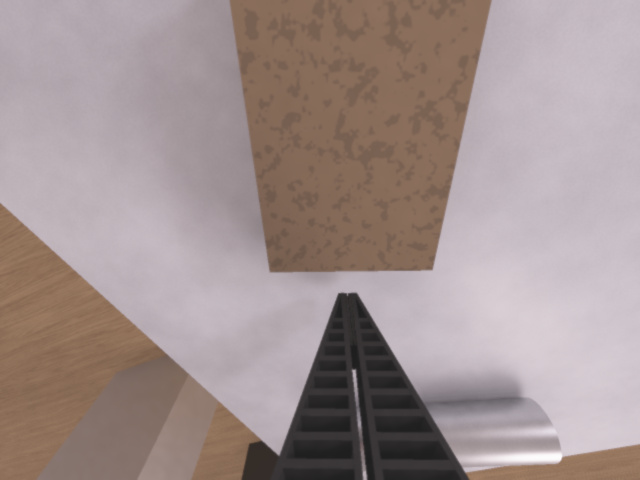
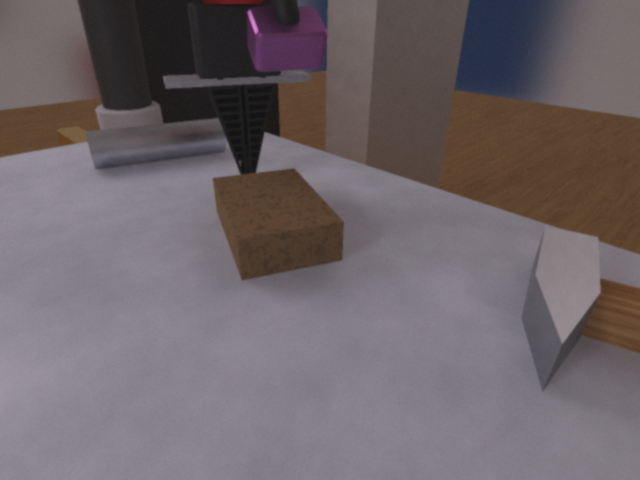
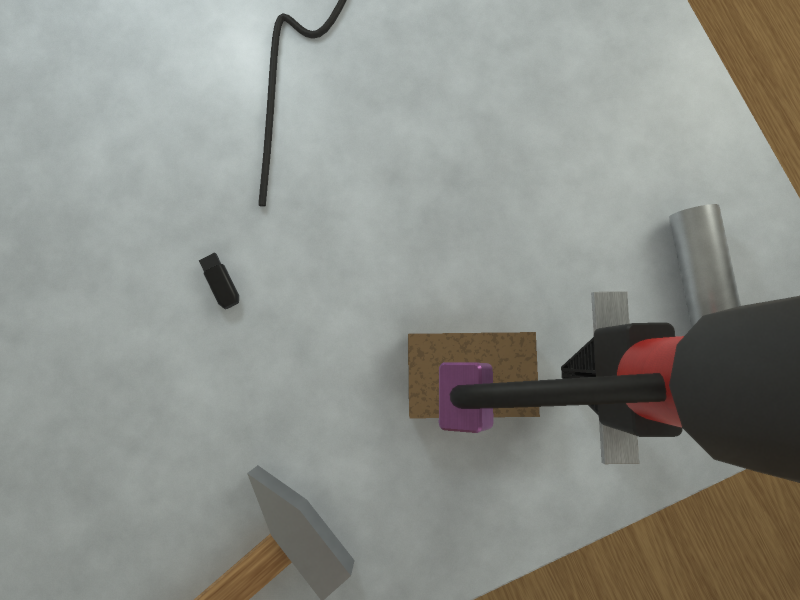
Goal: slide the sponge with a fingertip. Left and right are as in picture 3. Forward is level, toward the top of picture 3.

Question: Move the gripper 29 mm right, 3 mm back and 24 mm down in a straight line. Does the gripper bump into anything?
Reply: Yes.
